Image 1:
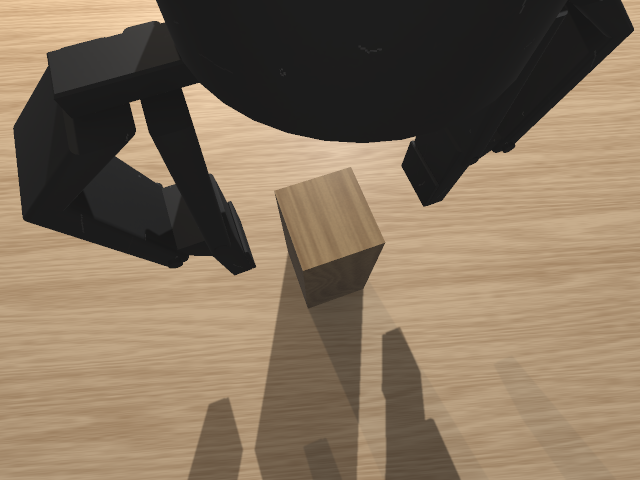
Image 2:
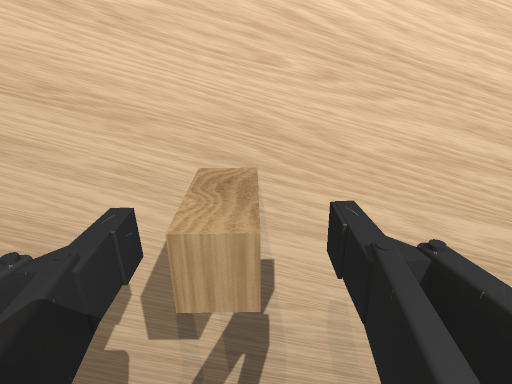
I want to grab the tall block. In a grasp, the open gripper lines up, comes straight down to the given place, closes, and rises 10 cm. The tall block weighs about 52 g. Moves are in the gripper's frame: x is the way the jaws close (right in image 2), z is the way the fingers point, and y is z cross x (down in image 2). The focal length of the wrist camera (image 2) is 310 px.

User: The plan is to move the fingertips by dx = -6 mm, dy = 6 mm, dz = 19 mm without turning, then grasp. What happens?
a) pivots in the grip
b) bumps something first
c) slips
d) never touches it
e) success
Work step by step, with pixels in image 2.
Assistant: Open fingertips: (141, 224) and (305, 219)
Their height above the table: 35 mm
Way in: clear.
The fingers overlap it by 38 mm from their tips.
Width at the pads: 33 mm
Once gripped, the pads press on it head-on.
Weight: about 52 g
Center of mass: (224, 227), 2 mm horizontally from the middle of where it's gripped
The pads can hold that.
Answer: e
